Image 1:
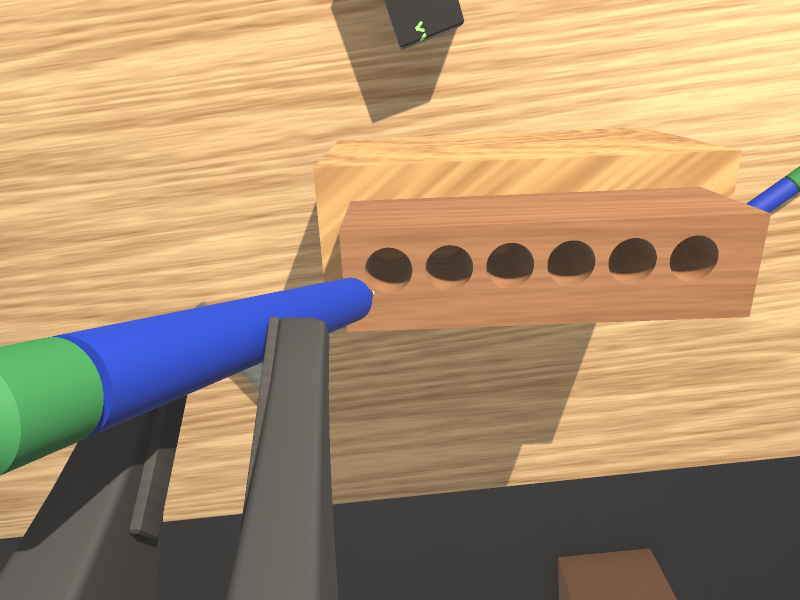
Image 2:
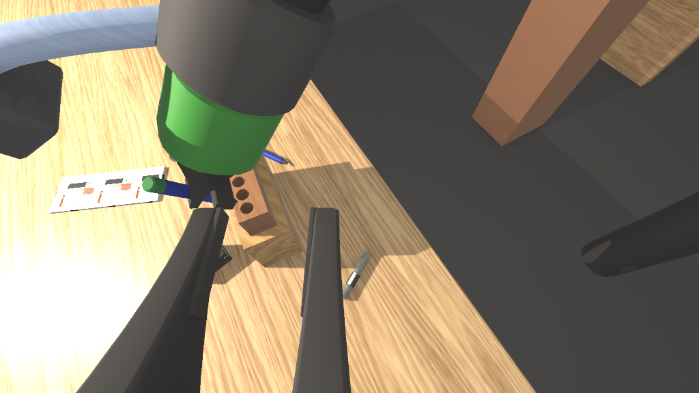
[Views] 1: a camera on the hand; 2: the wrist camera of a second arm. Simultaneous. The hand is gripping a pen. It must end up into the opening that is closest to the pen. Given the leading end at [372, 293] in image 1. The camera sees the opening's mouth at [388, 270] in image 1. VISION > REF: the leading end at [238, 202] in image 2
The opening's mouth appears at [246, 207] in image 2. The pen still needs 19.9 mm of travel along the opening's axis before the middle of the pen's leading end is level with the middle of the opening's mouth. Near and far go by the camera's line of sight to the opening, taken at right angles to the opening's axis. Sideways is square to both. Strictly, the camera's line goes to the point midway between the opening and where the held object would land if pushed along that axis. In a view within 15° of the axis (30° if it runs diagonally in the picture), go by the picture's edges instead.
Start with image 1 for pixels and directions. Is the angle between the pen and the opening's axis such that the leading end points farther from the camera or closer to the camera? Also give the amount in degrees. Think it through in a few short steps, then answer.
Leading end at [372, 293]
50 mm back along its center line: [267, 325]
If it were straight, that would be at [357, 416]
The difference has a component of 70.3 px closer to the camera
At about 6.01 px/mm, that's 70.3 / 6.01 = 11.7 mm
Its tail end leans asin(11.7 / 50) = 14° that way, so its leading end points farther from the camera
So: 14° farther

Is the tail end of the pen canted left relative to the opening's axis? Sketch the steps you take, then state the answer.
Leading end at [372, 293]
50 mm back along its center line: [267, 325]
If it were straight, that would be at [357, 416]
The difference has a component of 96.9 px left
At about 6.89 px/mm, that's 96.9 / 6.89 = 14.1 mm
Its tail end leans asin(14.1 / 50) = 16° that way, so its leading end points right
So: Yes

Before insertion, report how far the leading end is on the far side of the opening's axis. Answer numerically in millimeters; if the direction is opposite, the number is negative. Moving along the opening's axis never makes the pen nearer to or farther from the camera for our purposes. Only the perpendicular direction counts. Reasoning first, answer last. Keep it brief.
Image 1: leading end at [372, 293], opening at [388, 270]
Image 2: leading end at [238, 202], opening at [246, 207]
Let g be the gap along the axis, d the offset away from image 1's camera, and s the offset to the right in image 1
s ≈ -3.4 mm
In image 1 it looks 5.4 mm out along the axis: 0.33 g + 0.94 d + 0.03 s = 5.4
In image 2 it looks 8.4 mm out along the axis: 0.53 g - 0.36 d + 0.77 s = 8.4
Solving: g = 20.0 mm, d = -1.2 mm
So: -1.2

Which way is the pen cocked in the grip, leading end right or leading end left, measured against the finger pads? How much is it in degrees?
15° right

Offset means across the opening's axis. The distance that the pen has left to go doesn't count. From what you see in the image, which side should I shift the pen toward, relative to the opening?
The right
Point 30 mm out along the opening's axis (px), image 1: [386, 316]
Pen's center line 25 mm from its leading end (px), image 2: [221, 198]
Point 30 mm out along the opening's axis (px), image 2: [235, 193]
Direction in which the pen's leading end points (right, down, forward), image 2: [0.15, 0.12, 0.98]
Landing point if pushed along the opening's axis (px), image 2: [246, 211]
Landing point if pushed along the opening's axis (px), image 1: [375, 265]

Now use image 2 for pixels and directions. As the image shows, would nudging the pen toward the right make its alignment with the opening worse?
No

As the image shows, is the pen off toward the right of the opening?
No
